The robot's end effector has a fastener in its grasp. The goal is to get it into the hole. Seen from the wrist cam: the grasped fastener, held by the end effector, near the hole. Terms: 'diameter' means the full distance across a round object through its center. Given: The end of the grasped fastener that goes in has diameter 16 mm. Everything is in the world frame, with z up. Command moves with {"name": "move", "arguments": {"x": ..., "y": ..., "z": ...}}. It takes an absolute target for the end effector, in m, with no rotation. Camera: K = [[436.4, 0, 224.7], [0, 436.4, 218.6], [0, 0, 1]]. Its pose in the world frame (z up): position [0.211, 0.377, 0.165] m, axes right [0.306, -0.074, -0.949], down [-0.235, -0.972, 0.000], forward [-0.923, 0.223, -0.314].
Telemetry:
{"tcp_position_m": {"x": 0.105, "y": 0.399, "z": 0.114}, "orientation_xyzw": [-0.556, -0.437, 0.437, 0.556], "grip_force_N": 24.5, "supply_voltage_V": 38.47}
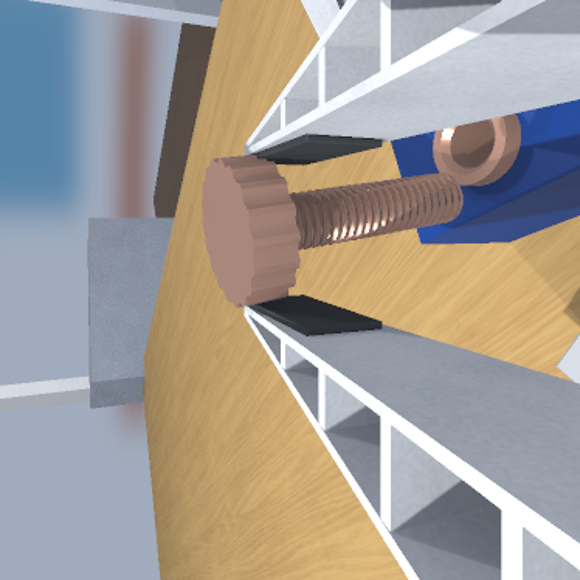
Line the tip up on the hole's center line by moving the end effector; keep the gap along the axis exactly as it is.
{"name": "move", "arguments": {"x": 0.110, "y": 0.416, "z": 0.114}}
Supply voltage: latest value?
38.47 V
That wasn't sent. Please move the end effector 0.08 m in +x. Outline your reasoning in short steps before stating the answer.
Now at {"x": 0.105, "y": 0.399, "z": 0.114}
Move by {"x": 0.080, "y": 0.000, "z": 0.000}
x: 0.105 + 0.080 = 0.185
y: 0.399 + 0.000 = 0.399
z: 0.114 + 0.000 = 0.114
Final answer: {"name": "move", "arguments": {"x": 0.185, "y": 0.399, "z": 0.114}}
